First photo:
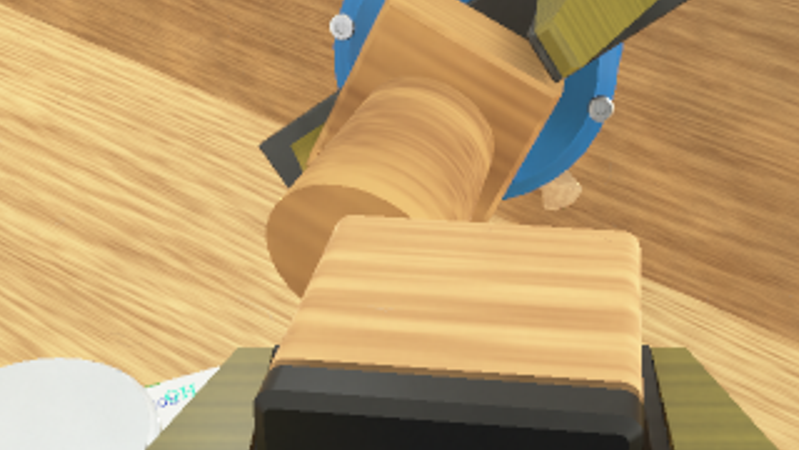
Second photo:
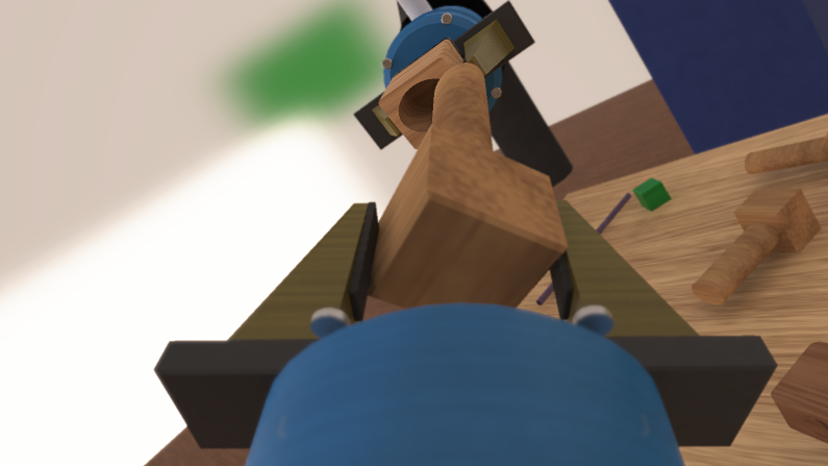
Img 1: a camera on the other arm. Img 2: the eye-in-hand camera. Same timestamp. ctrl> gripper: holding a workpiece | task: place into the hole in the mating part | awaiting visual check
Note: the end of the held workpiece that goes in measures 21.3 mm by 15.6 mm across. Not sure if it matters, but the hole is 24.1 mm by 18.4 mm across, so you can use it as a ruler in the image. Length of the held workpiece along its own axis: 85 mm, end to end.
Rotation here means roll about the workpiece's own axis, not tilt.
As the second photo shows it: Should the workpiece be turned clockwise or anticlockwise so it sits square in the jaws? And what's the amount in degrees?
anticlockwise, 28°
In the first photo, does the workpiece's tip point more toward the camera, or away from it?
toward
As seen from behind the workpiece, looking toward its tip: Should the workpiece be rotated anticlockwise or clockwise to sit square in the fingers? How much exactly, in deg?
anticlockwise, 28°
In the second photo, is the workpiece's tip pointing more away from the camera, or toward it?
away
